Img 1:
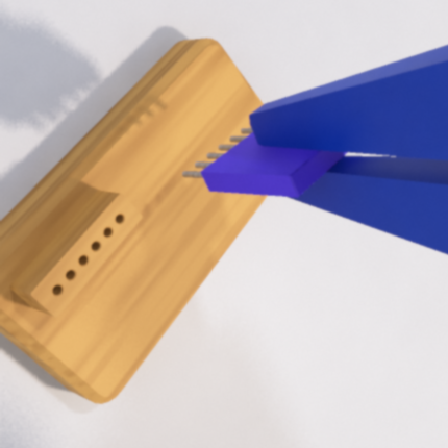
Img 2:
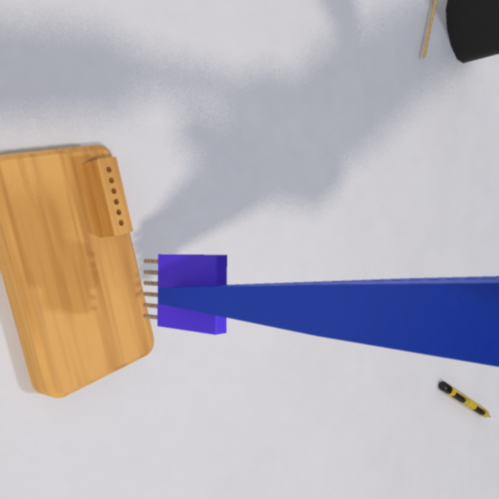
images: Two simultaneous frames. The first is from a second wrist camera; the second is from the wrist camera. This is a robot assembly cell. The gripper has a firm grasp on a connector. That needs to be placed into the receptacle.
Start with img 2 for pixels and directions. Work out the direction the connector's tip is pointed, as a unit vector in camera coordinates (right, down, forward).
[-0.76, 0.00, 0.65]
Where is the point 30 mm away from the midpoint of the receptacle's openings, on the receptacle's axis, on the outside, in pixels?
(176, 185)
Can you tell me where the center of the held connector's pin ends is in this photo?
(145, 288)
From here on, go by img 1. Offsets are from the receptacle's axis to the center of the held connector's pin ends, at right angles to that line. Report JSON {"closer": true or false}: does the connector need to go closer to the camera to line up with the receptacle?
{"closer": true}
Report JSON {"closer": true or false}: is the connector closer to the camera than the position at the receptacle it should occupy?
{"closer": false}
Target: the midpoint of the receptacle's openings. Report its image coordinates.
(89, 253)
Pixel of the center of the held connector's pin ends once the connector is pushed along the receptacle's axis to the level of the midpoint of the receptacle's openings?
(193, 150)
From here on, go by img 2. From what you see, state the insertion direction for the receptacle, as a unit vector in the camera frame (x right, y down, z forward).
[-0.75, 0.04, 0.66]
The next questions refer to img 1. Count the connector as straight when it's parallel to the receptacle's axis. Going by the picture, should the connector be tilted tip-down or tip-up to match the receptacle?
tip-up
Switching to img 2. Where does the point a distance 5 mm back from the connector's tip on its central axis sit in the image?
(155, 289)
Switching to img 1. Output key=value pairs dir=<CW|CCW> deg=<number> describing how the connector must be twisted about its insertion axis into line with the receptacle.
dir=CCW deg=14.7
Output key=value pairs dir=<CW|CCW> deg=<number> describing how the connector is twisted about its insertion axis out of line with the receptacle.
dir=CW deg=14.7
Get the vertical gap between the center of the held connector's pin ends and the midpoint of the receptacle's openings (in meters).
0.0078 m
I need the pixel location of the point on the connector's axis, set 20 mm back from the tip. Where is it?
(279, 153)
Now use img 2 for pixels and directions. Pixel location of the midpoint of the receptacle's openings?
(115, 196)
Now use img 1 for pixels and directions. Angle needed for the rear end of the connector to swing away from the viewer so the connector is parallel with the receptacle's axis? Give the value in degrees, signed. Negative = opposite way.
-1.2
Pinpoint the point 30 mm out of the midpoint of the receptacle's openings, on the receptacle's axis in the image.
(179, 276)
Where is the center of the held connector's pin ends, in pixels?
(215, 151)
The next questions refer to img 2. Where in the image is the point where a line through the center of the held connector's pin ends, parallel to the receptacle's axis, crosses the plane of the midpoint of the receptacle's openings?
(130, 288)
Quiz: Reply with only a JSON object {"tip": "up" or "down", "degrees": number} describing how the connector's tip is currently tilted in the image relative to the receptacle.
{"tip": "up", "degrees": 2.2}
